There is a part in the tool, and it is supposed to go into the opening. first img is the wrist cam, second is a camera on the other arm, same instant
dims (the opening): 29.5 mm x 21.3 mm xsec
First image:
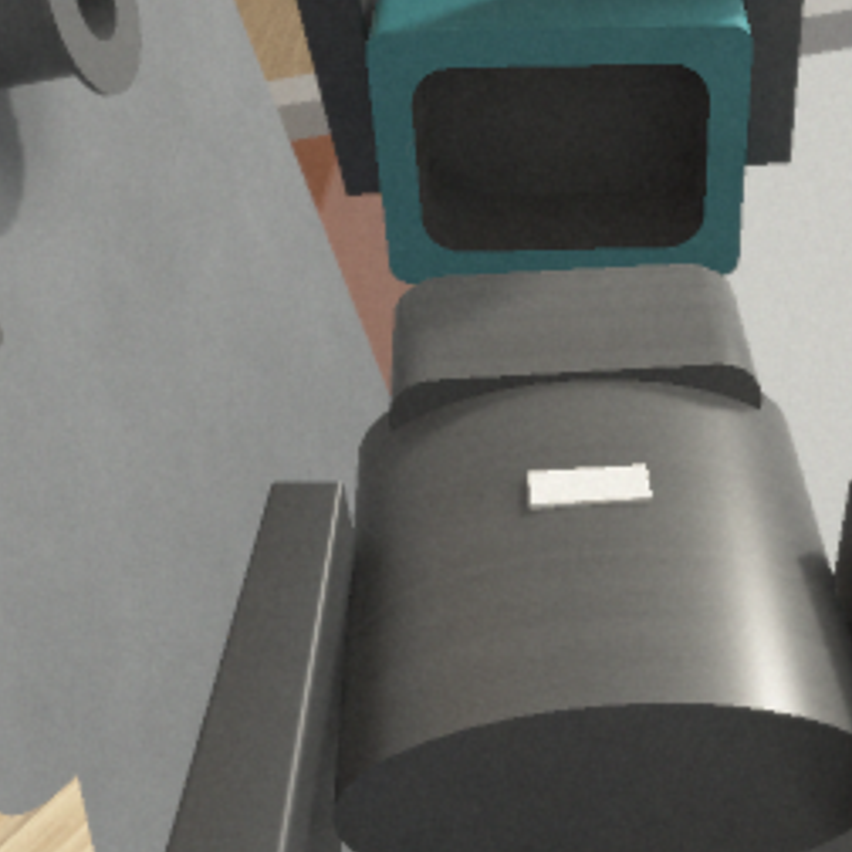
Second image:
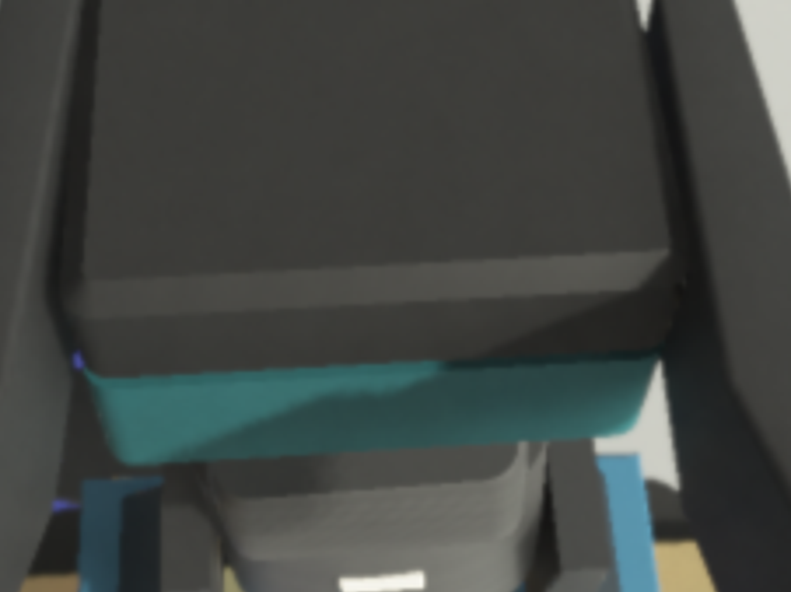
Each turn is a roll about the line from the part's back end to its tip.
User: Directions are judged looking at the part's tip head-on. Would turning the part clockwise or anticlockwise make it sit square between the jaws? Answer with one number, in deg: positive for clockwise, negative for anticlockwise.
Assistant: 0.0
